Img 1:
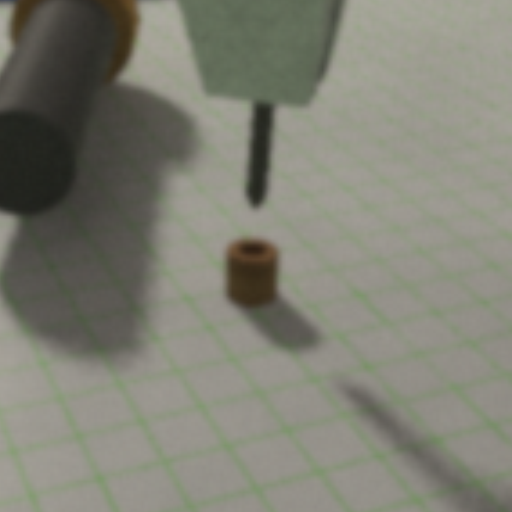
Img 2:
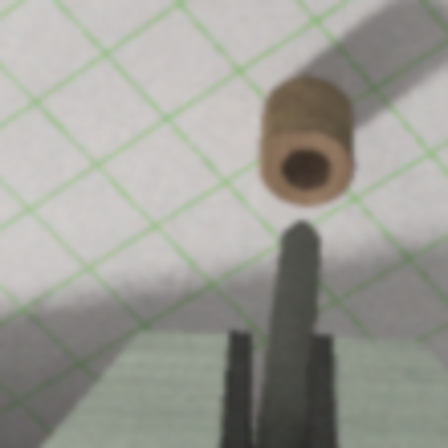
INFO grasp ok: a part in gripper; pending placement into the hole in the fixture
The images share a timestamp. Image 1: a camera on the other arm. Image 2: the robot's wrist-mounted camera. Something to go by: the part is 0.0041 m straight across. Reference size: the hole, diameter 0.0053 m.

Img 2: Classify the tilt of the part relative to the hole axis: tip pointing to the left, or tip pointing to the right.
Right
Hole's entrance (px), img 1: (252, 249)
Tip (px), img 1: (255, 207)
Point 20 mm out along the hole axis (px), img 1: (257, 153)
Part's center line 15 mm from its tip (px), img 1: (261, 132)
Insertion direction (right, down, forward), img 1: [-0.01, 0.91, 0.41]
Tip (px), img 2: (302, 226)
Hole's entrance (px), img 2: (306, 169)
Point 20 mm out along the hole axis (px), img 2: (303, 310)
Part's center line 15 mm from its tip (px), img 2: (291, 338)
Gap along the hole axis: 8.9 mm
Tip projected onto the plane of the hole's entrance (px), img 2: (304, 169)
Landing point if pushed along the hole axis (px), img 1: (253, 249)
